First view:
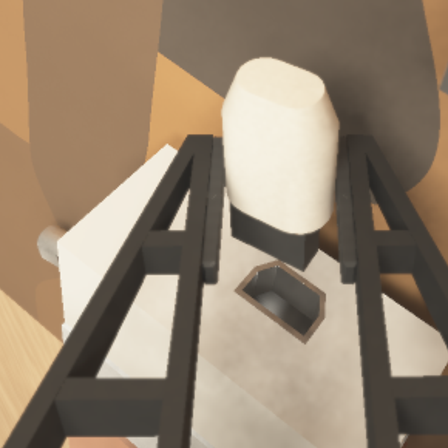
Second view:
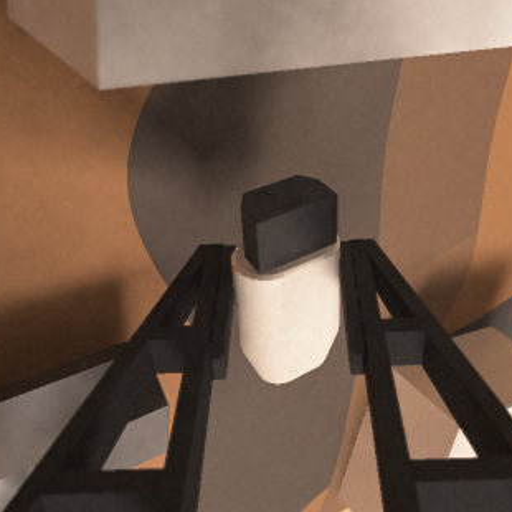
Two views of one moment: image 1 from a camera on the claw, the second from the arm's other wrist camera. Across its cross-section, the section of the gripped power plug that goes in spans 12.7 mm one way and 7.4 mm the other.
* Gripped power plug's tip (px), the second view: (283, 194)
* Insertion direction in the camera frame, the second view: [0.09, -0.92, -0.38]
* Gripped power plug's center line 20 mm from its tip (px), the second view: (288, 305)
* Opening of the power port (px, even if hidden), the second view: (268, 27)
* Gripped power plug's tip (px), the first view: (279, 237)
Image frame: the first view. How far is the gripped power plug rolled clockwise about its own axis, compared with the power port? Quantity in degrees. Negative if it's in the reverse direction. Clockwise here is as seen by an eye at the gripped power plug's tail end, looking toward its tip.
-5
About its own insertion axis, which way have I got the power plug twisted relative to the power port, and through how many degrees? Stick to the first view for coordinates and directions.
Counterclockwise, through 5 degrees.
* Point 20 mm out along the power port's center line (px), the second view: (257, 170)
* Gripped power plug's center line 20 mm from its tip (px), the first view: (279, 144)
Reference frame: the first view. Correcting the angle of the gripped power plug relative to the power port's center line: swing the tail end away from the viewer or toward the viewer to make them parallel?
Toward
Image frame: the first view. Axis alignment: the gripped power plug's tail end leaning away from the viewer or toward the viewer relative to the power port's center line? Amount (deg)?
4° away
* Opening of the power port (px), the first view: (285, 296)
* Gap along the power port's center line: 2.21 cm
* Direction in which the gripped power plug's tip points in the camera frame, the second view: [-0.03, -0.88, -0.48]
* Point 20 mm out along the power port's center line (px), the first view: (302, 232)
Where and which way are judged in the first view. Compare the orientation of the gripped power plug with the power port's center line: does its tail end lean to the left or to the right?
Left
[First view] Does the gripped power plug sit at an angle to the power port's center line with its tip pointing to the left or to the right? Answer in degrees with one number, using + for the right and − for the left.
8
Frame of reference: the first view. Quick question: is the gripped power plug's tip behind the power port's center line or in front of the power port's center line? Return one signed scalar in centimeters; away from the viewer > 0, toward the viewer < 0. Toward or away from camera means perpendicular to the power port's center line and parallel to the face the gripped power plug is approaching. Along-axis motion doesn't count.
-0.34
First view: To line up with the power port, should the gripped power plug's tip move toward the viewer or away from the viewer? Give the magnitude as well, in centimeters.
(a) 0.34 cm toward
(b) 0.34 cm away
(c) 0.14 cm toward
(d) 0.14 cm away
b
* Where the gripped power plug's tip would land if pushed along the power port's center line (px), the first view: (263, 309)
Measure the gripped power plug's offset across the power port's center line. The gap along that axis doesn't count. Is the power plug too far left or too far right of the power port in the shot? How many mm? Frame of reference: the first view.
Left, 3.2 mm
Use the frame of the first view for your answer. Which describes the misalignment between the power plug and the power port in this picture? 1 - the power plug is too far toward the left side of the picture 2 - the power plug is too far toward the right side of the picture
1
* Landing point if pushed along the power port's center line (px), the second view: (299, 34)
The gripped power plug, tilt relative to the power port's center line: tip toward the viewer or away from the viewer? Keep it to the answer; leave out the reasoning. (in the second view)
Toward
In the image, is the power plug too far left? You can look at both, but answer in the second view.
No
